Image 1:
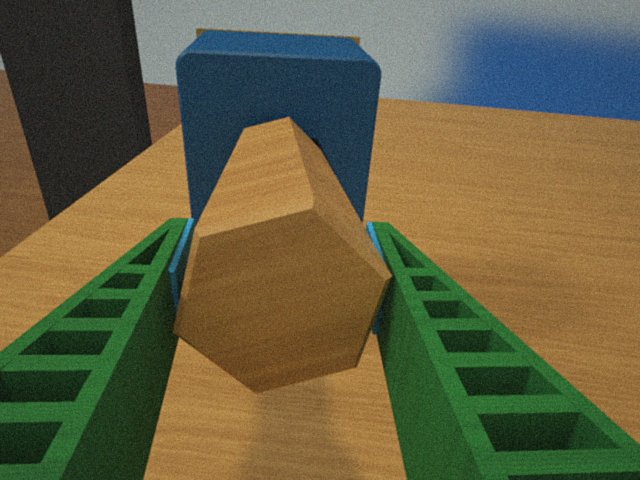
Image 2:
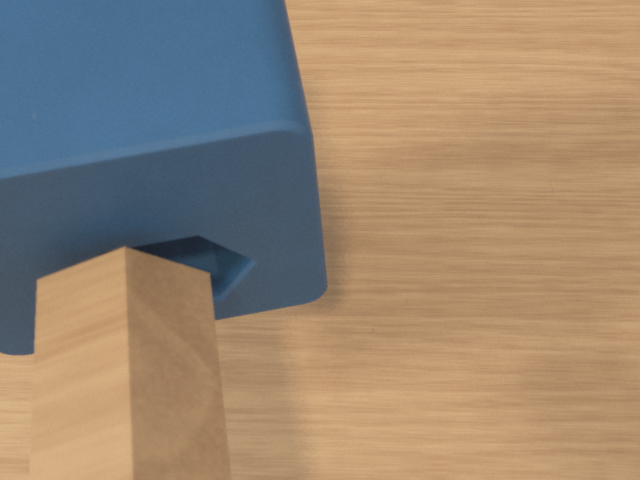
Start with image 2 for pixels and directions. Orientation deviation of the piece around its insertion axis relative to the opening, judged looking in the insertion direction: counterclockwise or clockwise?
counterclockwise
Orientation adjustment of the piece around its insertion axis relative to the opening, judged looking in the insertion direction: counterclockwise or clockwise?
clockwise
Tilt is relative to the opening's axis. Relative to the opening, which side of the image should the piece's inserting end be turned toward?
Left
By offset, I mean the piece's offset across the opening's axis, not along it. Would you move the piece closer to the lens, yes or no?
No
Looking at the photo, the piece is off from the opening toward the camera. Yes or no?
Yes
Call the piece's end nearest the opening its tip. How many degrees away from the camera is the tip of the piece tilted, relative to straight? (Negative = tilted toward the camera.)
10.3°
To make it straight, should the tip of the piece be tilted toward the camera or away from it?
The tip should be tilted 10.3° toward the camera.
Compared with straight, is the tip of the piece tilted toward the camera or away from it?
The tip is tilted 10.3° away from the camera.
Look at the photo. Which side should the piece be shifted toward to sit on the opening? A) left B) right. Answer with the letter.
B
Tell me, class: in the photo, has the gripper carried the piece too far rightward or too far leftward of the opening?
It has carried it too far leftward.
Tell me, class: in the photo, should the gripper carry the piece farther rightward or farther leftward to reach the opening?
It should carry it farther rightward.
